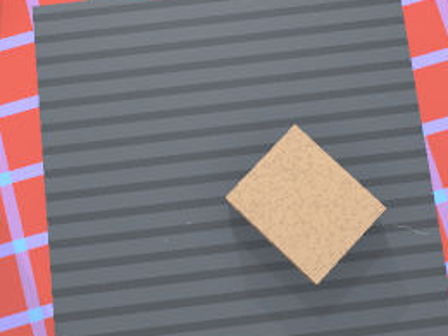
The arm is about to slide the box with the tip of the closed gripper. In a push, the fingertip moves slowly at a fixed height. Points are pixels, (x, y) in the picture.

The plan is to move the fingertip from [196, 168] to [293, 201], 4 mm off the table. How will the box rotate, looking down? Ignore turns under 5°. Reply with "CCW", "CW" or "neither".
neither
